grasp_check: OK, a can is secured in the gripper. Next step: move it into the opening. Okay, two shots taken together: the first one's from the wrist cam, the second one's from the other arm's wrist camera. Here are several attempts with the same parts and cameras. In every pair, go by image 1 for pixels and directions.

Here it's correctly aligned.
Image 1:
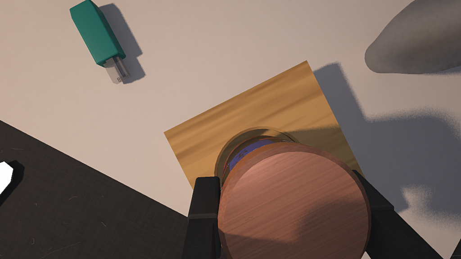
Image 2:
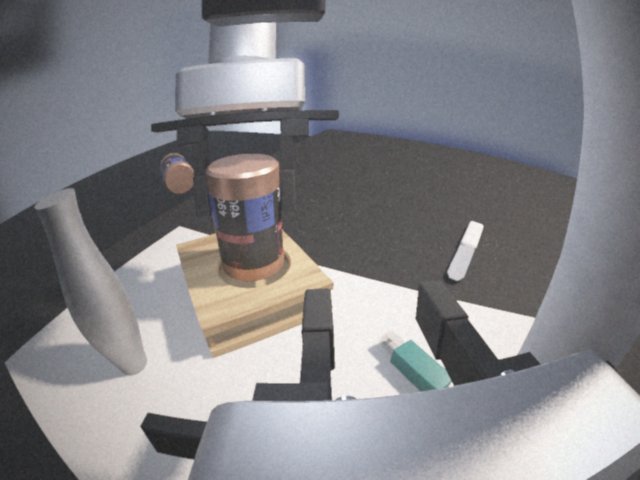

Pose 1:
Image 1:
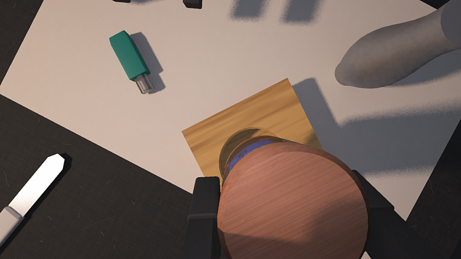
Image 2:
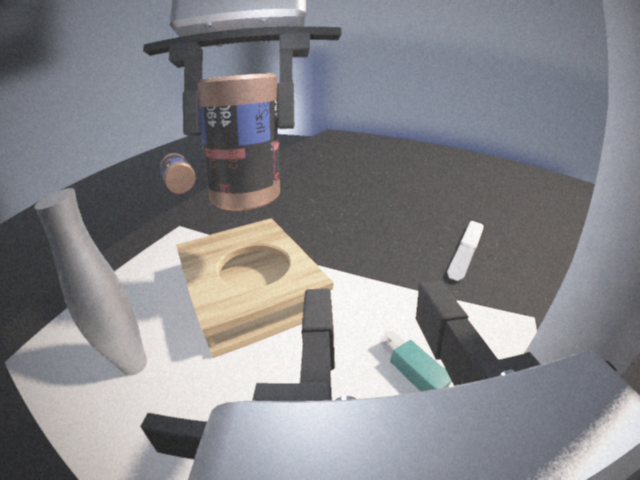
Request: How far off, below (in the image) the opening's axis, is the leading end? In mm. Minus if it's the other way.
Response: -0.7
